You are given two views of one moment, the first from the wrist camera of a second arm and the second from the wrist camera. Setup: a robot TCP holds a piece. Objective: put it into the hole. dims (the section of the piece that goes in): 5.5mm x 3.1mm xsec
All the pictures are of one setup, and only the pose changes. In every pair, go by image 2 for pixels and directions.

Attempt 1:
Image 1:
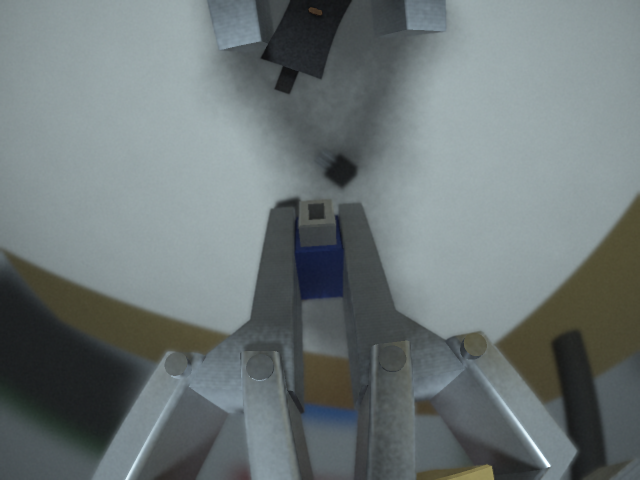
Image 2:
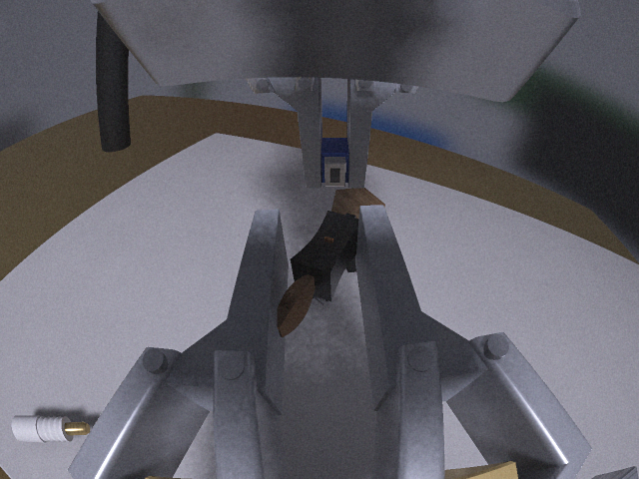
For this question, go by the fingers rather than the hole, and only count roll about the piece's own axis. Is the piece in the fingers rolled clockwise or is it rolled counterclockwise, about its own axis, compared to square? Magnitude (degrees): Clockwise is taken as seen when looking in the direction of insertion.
1° counterclockwise

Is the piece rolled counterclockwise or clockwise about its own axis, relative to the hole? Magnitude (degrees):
1° counterclockwise

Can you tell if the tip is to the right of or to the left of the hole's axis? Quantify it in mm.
4.8 mm right

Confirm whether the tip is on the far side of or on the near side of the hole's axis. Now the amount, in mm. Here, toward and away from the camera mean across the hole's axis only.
1.8 mm to the far side
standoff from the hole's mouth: 27.7 mm

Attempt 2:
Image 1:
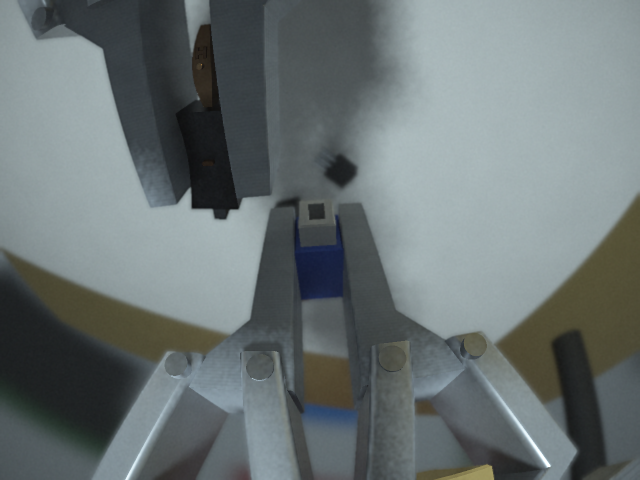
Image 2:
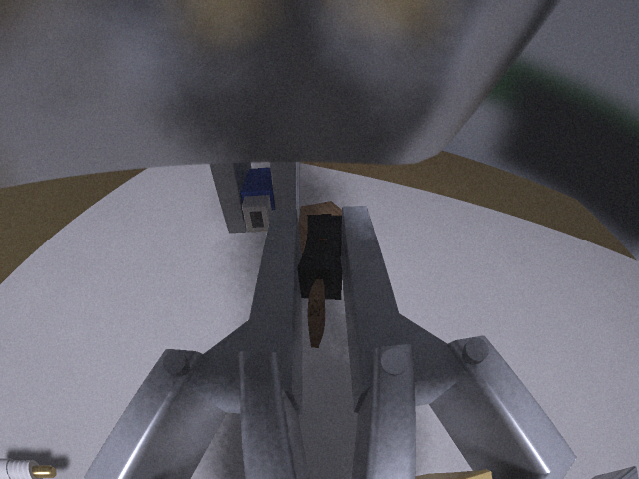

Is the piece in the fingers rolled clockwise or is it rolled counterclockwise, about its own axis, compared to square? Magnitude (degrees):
0°

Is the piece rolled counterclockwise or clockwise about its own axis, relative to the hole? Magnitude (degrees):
0°

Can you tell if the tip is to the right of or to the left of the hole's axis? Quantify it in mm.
22.3 mm right
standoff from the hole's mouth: 0.4 mm

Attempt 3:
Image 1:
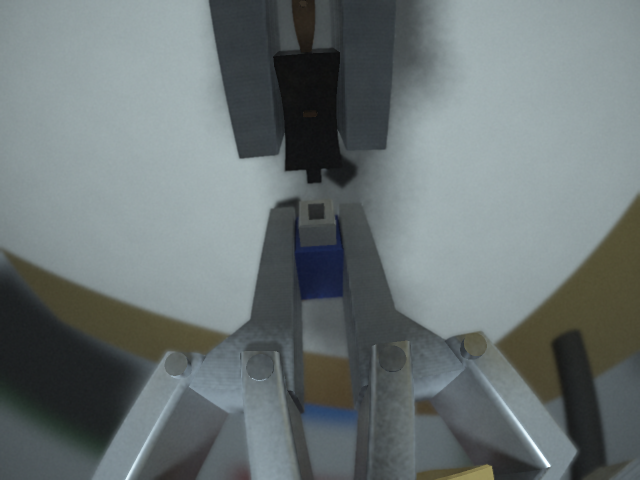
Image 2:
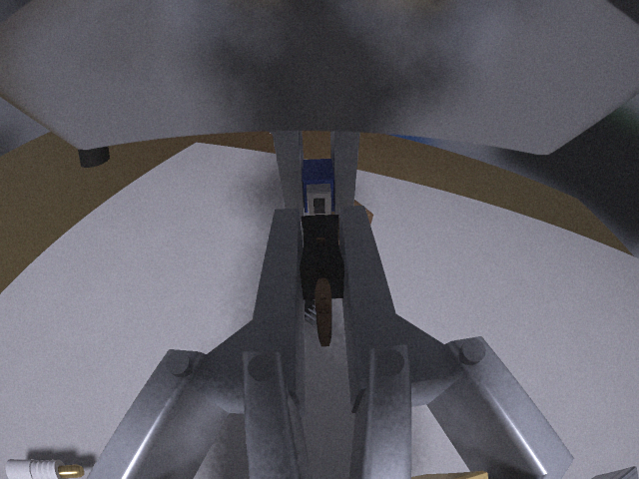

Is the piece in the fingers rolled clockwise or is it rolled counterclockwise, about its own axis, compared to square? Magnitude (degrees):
0°

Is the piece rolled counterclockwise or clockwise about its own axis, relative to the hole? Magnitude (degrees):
0°

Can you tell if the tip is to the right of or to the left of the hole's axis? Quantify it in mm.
0.0 mm

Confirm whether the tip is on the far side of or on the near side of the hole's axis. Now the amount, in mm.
0.0 mm
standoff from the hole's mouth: 8.8 mm

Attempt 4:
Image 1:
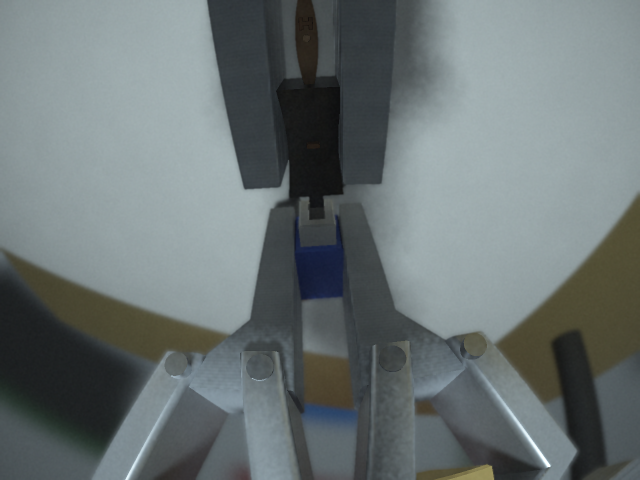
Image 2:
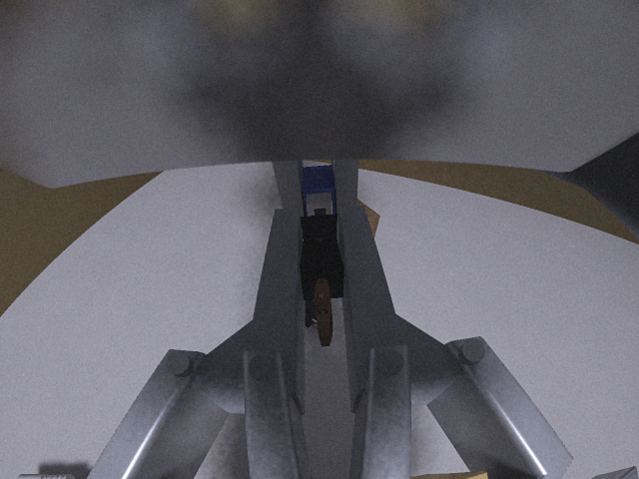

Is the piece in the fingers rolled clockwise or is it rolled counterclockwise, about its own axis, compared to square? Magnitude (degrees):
3° counterclockwise

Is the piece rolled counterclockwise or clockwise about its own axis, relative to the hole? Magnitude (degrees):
0°

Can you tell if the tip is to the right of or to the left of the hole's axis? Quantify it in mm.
0.2 mm left

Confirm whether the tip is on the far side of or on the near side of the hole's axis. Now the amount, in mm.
0.2 mm to the near side
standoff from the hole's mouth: 3.0 mm
